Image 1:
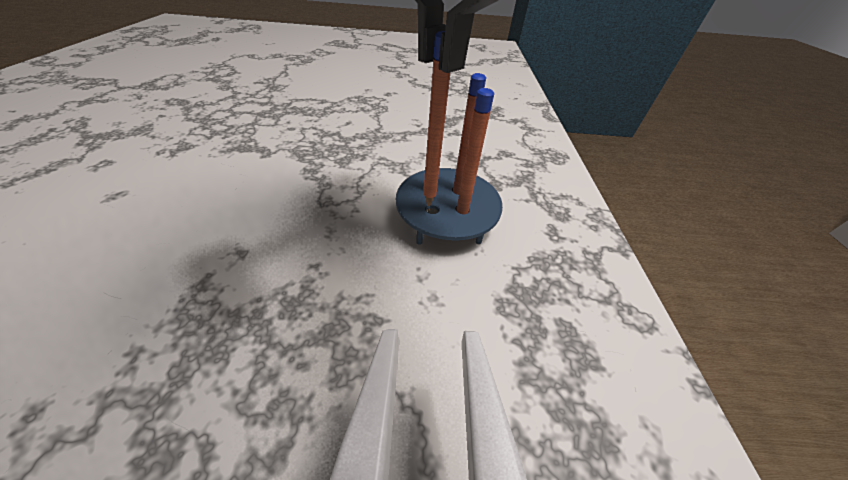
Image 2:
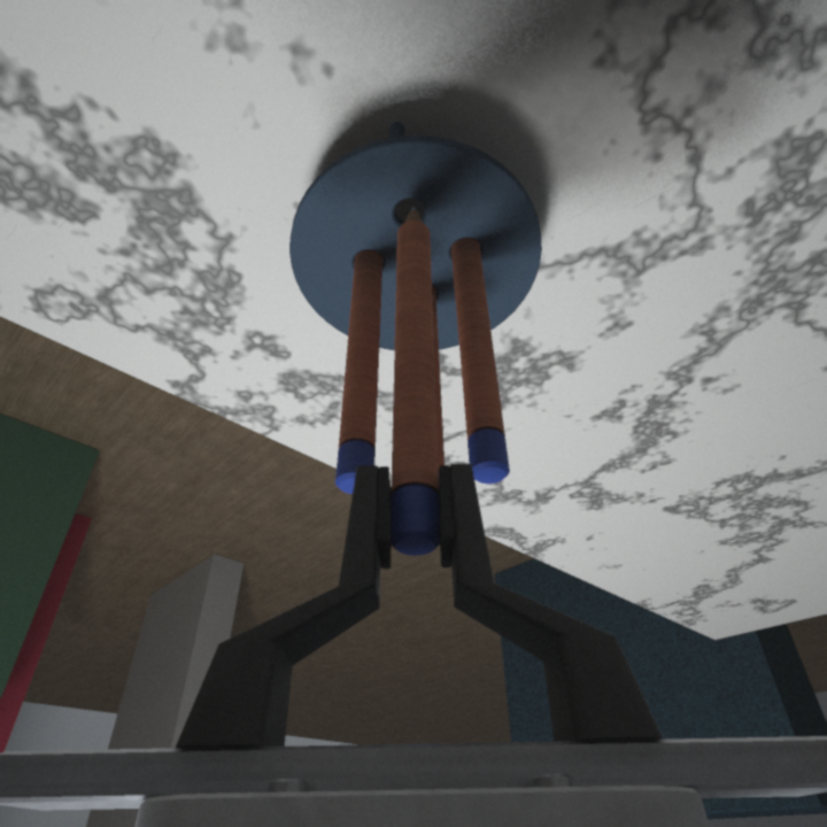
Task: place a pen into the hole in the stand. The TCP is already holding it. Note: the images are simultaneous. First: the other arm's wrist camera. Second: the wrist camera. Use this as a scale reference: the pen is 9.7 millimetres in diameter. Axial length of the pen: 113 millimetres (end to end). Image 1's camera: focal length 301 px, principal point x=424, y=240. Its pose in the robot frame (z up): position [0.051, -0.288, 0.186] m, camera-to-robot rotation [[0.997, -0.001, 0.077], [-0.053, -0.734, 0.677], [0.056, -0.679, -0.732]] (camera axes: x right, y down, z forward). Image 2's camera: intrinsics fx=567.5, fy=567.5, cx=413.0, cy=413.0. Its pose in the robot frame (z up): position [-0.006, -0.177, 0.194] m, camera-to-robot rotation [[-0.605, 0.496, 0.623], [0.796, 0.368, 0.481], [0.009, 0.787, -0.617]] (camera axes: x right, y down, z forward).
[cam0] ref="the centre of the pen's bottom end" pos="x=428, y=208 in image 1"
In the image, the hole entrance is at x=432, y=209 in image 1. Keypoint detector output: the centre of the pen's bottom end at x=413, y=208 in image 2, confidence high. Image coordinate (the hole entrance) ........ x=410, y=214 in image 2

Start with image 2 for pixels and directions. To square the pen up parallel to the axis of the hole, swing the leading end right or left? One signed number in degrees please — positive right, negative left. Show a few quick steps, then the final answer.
Leading end at x=413, y=208
50 mm back along its center line: x=414, y=318
If it were straight, that would be at x=415, y=317
The difference has a component of 1.3 px left
At about 3.9 px/mm, that's 1.3 / 3.9 = 0.3 mm
Its back end leans asin(0.3 / 50) = 0° that way
=> 0
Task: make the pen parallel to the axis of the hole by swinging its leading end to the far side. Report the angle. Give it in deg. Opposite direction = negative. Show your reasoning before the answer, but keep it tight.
If it were straight, the pen would be seen about 32° from end-on
It's seen about 32° from end-on
Its back end leans 32 - 32 = 0°
=> 0
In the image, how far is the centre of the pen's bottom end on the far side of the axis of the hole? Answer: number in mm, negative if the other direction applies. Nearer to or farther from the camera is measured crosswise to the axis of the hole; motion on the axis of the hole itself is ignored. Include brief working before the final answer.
Image 2: leading end at x=413, y=208, hole at x=410, y=214
Image 1: leading end at x=428, y=208, hole at x=432, y=209
Let g be the gap along the axis, d the offset away from image 2's camera, and s the offset to the right in image 2
s ≈ 1.2 mm
In image 2 it looks -1.8 mm out along the axis: 0.54 g + 0.84 d = -1.8
In image 1 it looks 0.4 mm out along the axis: 0.75 g + 0.47 d + 0.46 s = 0.4
Solving: g = 1.9 mm, d = -3.4 mm
=> -3.4
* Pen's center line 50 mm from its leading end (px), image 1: x=434, y=149
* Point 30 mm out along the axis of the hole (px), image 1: x=435, y=176
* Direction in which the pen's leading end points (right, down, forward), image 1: [-0.06, 0.68, 0.73]
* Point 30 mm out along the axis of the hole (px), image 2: x=410, y=274
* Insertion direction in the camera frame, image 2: [-0.01, -0.79, 0.62]
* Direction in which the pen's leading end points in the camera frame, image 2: [0.00, -0.79, 0.62]
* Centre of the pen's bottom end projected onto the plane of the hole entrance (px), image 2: x=413, y=204
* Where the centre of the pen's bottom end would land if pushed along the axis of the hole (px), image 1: x=428, y=209
